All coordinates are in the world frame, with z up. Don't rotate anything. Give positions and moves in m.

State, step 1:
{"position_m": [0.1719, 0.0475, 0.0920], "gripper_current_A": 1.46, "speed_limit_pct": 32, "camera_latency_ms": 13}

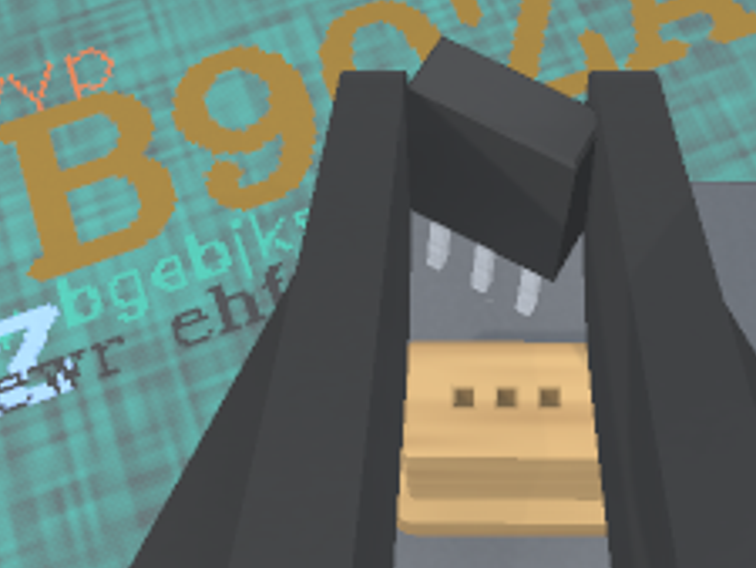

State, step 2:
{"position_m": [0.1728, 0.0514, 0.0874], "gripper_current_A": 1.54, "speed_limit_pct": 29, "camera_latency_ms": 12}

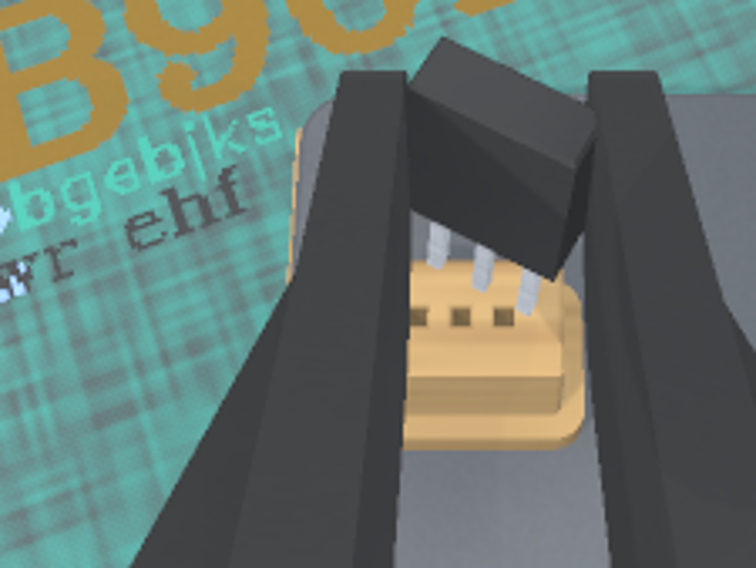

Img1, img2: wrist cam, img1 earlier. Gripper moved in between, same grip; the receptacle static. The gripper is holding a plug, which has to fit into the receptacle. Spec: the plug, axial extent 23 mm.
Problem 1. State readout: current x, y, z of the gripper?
[0.1728, 0.0514, 0.0874]
